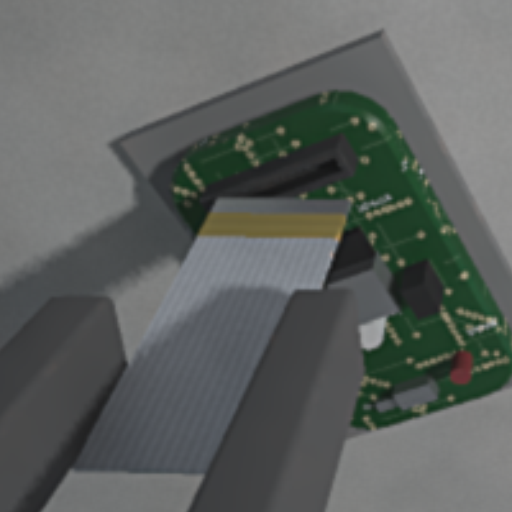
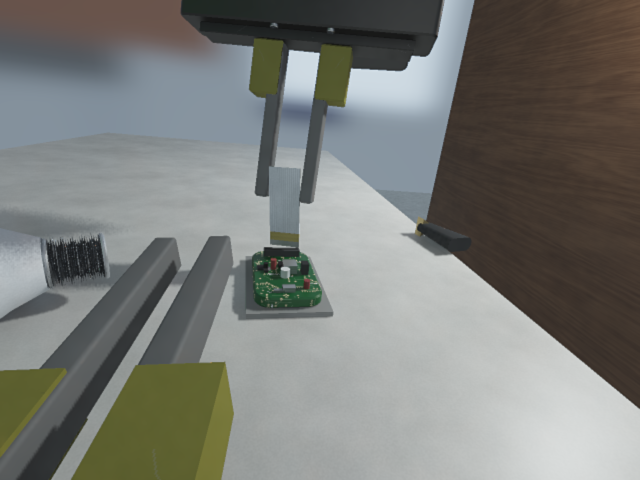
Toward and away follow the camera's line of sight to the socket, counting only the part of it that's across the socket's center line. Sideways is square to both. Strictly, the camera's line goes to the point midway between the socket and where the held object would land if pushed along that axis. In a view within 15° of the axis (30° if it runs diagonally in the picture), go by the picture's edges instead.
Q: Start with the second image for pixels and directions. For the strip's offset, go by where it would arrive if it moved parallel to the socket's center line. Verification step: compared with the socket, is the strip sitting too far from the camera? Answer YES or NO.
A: NO

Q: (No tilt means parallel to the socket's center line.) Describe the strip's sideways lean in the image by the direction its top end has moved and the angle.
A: Left, 4°

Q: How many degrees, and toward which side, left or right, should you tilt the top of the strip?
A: 4 degrees, right

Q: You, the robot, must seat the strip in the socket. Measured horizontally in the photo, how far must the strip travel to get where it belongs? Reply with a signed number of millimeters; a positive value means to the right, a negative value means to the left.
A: -2 mm

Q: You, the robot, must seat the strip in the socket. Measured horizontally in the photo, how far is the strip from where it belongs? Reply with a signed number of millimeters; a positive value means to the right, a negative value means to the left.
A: +2 mm

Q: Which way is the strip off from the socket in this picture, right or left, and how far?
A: Right, 2 mm

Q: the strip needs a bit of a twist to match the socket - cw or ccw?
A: ccw
